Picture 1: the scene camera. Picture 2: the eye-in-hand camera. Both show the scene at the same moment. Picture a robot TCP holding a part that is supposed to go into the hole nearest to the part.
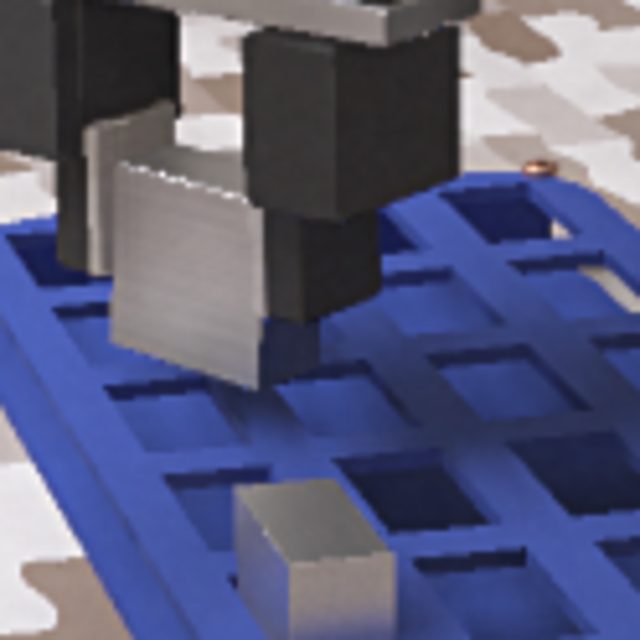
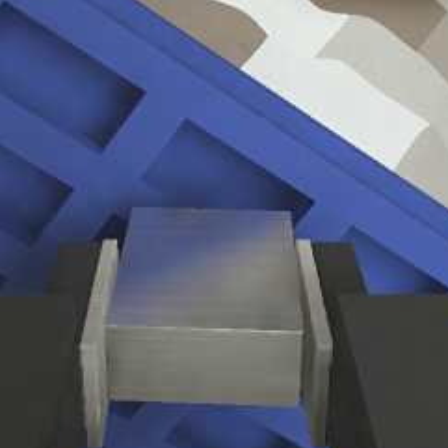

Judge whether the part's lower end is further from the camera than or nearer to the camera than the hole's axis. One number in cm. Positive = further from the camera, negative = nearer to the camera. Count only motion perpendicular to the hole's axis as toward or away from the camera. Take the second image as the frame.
0.52
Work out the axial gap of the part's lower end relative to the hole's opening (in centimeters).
0.91
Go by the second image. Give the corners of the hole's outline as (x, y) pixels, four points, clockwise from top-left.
(186, 117), (316, 201), (267, 259), (138, 179)
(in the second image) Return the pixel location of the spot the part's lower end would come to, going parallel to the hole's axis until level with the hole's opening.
(210, 213)
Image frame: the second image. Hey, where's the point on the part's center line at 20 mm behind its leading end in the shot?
(206, 315)
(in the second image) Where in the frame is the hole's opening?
(227, 190)
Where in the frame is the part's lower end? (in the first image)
(214, 356)
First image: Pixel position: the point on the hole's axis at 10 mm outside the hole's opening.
(174, 355)
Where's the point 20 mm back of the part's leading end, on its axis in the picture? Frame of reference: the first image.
(217, 237)
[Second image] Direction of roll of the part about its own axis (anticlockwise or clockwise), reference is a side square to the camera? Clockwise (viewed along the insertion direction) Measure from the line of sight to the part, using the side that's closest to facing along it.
anticlockwise
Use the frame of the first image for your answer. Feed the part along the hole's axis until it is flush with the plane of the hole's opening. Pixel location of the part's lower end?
(215, 409)
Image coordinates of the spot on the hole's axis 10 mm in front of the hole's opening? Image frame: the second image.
(229, 219)
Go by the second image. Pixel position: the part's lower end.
(211, 240)
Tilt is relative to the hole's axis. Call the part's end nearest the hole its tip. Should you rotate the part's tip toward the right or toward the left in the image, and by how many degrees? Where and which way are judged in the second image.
Toward the left, 3°
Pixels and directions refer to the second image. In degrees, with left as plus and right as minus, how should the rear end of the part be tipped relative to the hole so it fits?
-3°
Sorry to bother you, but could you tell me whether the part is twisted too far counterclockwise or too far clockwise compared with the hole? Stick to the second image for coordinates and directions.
Counterclockwise
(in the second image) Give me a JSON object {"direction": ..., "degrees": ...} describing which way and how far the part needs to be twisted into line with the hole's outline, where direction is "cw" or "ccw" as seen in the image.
{"direction": "cw", "degrees": 35}
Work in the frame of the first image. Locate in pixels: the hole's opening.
(176, 413)
